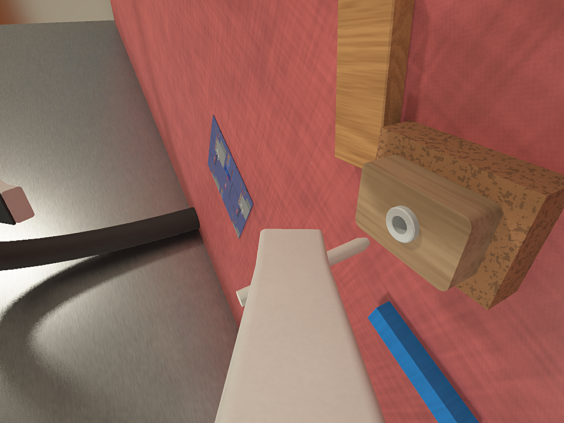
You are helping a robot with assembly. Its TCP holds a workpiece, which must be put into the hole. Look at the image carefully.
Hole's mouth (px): (398, 225)
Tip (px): (367, 241)
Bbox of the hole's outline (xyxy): [391, 216, 406, 234]
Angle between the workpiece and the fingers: 63 degrees
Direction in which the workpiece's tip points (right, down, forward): [0.89, -0.33, 0.31]
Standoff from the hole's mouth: 10 mm
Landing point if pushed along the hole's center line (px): (390, 231)
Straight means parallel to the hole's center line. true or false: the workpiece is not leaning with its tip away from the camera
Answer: true
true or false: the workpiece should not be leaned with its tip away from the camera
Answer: false
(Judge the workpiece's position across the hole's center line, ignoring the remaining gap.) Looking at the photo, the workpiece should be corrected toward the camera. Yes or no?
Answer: Yes
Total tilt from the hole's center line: 6 degrees
